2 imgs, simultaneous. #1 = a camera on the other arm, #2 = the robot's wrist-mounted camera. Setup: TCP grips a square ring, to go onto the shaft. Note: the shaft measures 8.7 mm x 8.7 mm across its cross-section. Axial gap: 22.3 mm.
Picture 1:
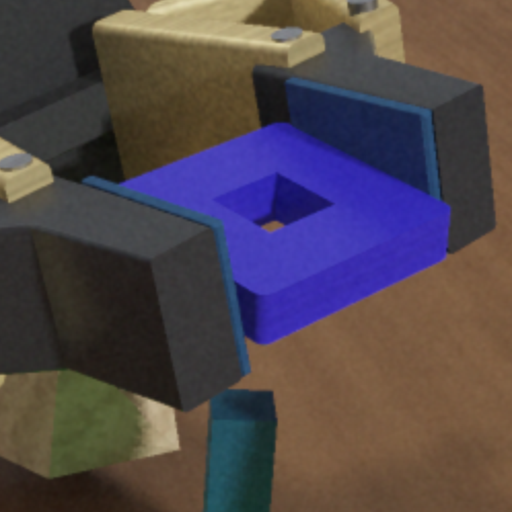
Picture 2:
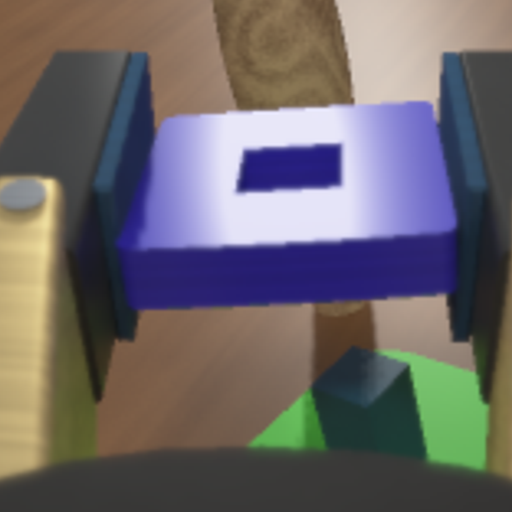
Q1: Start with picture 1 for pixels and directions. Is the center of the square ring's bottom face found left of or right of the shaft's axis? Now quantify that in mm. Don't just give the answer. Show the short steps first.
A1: Lower end at (272, 250), shaft at (243, 404)
Gap along the axis ≈ 22.3 mm
Pushed straight on, it lands at (261, 399)
Its miss has a component of 17.6 px right
Scale that way ≈ 7.32 px/mm
Offset = 17.6 / 7.32 = 2.4 mm
So: 2.4 mm right
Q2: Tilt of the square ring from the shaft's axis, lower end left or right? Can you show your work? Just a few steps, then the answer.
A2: Lower end at (272, 250)
10 mm back along its center line: (273, 182)
If it were straight, that would be at (277, 178)
The difference has a component of 3.6 px left
At about 7.86 px/mm, that's 3.6 / 7.86 = 0.5 mm
Its top leans asin(0.5 / 10) = 3° that way, so its lower end points right
So: right
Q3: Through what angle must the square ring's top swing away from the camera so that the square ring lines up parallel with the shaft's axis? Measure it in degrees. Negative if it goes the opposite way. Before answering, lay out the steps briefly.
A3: If it were straight, the square ring would be seen about 66° from end-on
It's seen about 59° from end-on
Its top leans 66 - 59 = 7° towards the camera, so its lower end points away from the camera
So: 7
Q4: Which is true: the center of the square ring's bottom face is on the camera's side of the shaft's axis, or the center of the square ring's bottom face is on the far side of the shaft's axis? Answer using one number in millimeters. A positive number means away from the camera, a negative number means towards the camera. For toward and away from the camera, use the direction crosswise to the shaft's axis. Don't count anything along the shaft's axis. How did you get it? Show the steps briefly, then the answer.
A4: Picture 1: lower end at (272, 250), shaft at (243, 404)
Picture 2: lower end at (296, 225), shaft at (359, 375)
Let g be the gap along the axis, d the offset away from picture 1's camera, and s the offset to the right in picture 1
s ≈ 2.4 mm
In picture 1 it looks 20.4 mm out along the axis: 0.87 g + 0.49 d = 20.4
In picture 2 it looks 17.7 mm out along the axis: 0.77 g - 0.4 d + 0.49 s = 17.7
Solving: g = 22.4 mm, d = 1.8 mm
So: 1.8
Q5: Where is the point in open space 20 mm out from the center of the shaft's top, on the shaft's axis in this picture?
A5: (252, 271)
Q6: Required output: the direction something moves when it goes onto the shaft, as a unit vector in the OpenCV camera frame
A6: [-0.06, 0.87, 0.50]
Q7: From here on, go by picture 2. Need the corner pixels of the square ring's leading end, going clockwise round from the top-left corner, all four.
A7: (171, 170), (434, 154), (459, 295), (125, 312)
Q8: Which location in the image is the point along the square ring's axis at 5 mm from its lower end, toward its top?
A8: (292, 185)
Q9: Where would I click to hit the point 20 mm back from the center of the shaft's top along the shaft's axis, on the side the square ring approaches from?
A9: (327, 240)
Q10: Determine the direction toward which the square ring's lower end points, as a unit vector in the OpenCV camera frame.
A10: [0.08, 0.94, 0.34]
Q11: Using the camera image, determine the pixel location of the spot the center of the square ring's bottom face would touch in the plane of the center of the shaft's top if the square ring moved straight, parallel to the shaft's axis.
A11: (334, 377)
